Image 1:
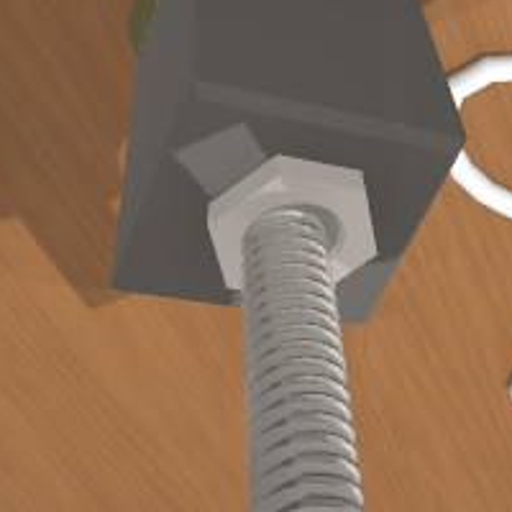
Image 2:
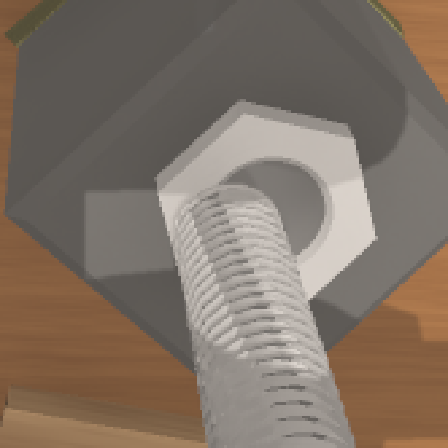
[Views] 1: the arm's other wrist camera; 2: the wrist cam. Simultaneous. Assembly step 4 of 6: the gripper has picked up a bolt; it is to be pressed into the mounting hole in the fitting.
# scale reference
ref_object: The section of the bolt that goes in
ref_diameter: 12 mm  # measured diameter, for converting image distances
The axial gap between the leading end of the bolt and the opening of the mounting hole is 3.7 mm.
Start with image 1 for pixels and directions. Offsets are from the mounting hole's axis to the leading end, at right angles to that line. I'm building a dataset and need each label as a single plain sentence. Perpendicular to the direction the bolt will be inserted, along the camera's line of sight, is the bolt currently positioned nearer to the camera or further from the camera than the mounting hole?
It is positioned nearer to the camera.
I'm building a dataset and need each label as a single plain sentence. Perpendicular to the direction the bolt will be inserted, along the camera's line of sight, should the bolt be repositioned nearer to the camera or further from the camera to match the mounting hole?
It should be repositioned further from the camera.
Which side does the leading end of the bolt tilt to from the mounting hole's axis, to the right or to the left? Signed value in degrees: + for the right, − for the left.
0
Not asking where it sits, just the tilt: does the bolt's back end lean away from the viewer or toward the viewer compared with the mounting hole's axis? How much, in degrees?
0 degrees
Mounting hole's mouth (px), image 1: [295, 240]
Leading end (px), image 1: [284, 238]
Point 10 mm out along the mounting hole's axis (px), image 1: [301, 299]
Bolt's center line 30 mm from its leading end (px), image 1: [302, 456]
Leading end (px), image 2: [228, 230]
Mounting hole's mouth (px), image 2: [269, 216]
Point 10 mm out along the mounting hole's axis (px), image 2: [282, 258]
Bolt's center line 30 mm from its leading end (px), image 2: [265, 384]
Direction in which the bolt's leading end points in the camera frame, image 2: [-0.22, -0.26, 0.94]
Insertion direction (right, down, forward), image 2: [-0.22, -0.26, 0.94]
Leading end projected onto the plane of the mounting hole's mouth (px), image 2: [224, 215]
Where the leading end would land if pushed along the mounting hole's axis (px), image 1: [282, 217]
